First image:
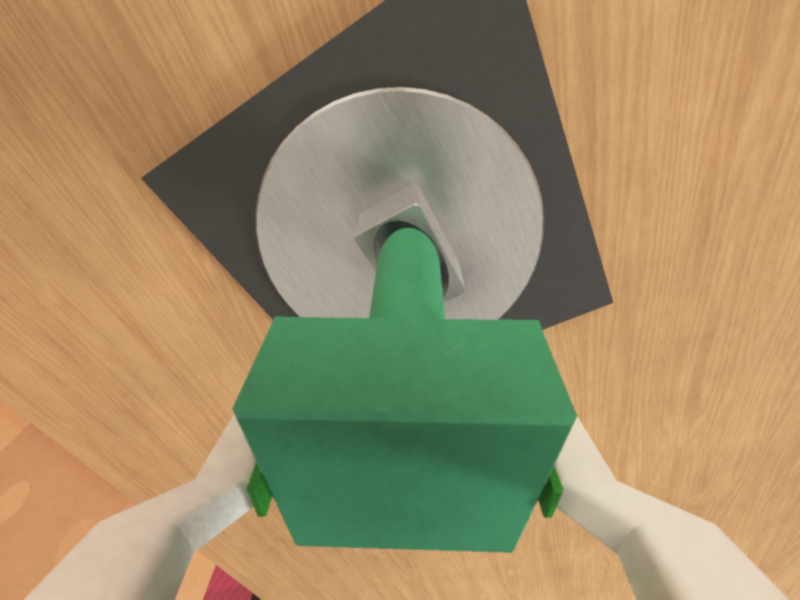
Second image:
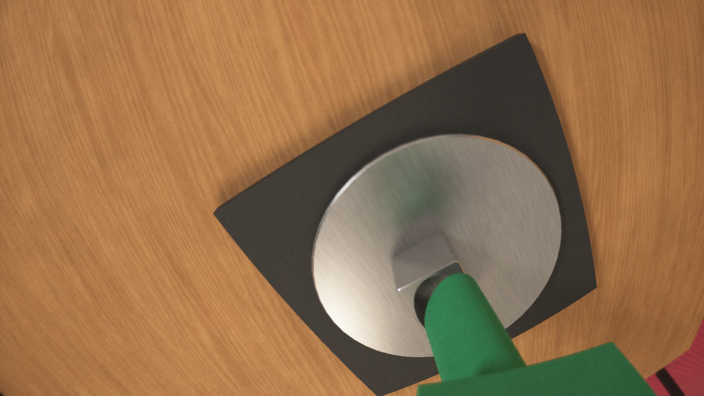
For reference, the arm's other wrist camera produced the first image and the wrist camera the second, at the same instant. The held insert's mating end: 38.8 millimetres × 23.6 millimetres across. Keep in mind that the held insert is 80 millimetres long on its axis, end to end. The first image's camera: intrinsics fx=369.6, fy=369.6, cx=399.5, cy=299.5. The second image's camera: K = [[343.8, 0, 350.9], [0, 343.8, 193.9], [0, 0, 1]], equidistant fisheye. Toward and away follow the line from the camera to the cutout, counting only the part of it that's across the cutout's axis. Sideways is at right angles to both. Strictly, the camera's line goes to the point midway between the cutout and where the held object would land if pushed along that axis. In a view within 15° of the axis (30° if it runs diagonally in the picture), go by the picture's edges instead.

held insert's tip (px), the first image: (408, 275)
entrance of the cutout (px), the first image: (412, 266)
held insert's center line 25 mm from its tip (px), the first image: (407, 319)
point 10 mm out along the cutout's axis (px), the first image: (412, 280)
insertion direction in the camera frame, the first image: [0.01, -0.56, 0.83]
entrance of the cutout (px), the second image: (446, 310)
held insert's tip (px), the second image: (453, 313)
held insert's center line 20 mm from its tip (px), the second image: (467, 346)
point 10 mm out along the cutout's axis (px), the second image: (452, 326)
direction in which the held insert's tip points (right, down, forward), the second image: [-0.03, -0.32, 0.95]
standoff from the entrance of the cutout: 0.0042 m
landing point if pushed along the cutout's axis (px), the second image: (450, 306)
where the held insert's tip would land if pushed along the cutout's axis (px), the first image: (408, 269)
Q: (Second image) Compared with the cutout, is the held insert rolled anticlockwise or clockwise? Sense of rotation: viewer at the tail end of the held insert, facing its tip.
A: clockwise
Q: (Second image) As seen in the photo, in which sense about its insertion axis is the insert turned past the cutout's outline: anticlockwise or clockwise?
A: clockwise
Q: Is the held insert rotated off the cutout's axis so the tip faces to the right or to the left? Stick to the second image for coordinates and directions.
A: left
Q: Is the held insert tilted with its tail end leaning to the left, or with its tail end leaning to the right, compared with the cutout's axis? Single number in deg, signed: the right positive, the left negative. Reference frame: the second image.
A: 2
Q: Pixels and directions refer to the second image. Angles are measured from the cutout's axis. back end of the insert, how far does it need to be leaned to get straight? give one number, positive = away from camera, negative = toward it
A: +3°
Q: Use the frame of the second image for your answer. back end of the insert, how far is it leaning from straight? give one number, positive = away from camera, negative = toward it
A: -3°
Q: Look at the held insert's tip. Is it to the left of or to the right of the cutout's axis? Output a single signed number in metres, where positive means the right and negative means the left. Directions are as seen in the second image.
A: 0.0019
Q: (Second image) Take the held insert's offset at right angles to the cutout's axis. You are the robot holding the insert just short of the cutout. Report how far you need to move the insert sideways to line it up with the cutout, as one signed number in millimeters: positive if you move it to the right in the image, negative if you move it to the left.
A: -1.9 mm
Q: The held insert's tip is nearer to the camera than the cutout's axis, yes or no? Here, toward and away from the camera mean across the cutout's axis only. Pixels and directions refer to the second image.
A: yes
